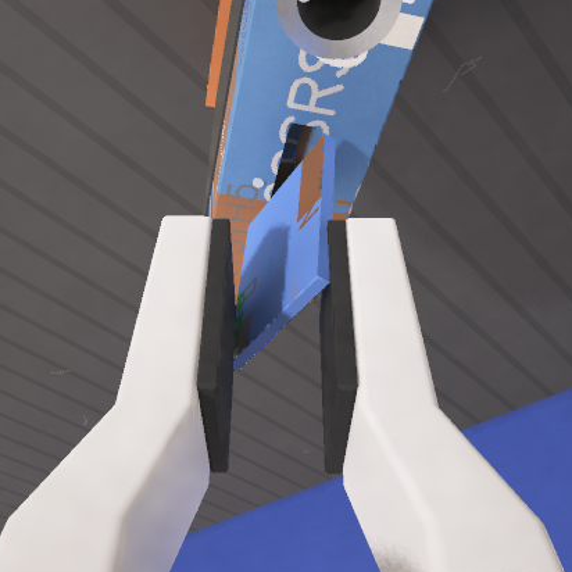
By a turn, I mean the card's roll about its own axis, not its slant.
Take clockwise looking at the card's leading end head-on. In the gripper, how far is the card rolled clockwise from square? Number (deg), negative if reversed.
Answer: -32

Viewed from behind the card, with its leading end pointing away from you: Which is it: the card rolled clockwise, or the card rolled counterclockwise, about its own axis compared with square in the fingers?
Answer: clockwise

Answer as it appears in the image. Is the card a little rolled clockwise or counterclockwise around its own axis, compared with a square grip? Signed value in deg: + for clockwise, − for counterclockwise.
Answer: 32
